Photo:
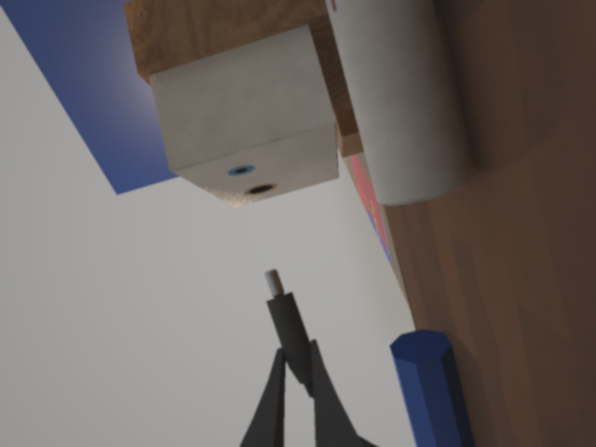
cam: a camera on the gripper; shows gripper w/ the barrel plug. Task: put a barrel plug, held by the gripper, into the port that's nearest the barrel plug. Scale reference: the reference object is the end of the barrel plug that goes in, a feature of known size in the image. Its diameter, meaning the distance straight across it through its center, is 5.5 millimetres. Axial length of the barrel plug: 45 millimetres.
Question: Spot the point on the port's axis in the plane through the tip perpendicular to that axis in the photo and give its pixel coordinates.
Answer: (266, 271)
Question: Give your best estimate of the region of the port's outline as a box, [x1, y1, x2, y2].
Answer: [234, 168, 248, 173]
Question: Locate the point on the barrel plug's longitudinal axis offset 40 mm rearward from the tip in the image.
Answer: (304, 367)
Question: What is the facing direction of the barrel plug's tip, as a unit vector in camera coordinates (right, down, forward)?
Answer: [-0.34, -0.93, 0.16]
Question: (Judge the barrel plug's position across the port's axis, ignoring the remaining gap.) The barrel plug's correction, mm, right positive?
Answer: -2 mm
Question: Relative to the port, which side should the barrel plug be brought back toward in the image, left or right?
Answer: Left
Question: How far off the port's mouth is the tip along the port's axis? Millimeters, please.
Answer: 44 mm
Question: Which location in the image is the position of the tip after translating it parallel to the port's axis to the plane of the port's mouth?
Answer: (245, 169)
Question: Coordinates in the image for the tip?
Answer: (270, 270)
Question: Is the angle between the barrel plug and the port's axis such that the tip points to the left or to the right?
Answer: Left
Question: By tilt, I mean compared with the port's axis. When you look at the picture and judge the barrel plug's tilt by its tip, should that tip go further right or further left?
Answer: The tip should go further right.
